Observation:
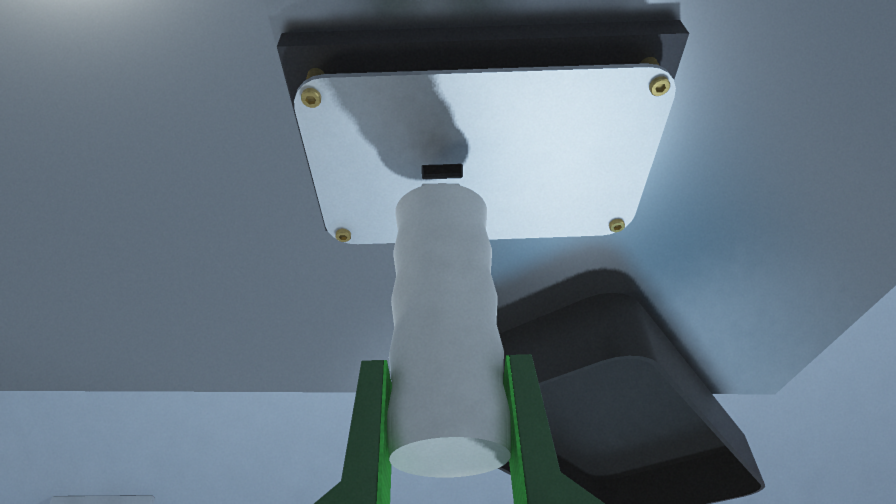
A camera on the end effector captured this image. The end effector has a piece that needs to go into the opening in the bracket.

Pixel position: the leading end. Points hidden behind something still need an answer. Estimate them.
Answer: (440, 189)
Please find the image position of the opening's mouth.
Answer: (442, 171)
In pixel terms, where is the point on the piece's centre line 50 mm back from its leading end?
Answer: (445, 324)
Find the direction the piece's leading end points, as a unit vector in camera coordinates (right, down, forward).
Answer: [-0.03, -0.75, 0.67]
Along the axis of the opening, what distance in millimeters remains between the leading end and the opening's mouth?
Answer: 6.0 mm
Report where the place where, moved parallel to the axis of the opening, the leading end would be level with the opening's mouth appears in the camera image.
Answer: (440, 176)
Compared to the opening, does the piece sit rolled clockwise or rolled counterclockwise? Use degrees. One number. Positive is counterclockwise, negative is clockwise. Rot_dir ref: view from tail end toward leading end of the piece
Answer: -3
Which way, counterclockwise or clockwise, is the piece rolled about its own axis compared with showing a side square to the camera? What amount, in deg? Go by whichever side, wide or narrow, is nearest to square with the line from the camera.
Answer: clockwise, 3 degrees
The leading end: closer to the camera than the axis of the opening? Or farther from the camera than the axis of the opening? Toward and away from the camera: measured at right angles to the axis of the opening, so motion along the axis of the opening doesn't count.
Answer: farther
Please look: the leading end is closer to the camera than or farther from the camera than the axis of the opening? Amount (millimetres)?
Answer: farther, 1.8 mm
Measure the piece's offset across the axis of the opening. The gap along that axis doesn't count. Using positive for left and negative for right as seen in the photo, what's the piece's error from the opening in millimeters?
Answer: +0.7 mm
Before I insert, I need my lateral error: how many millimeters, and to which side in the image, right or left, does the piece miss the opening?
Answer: 0.7 mm, left
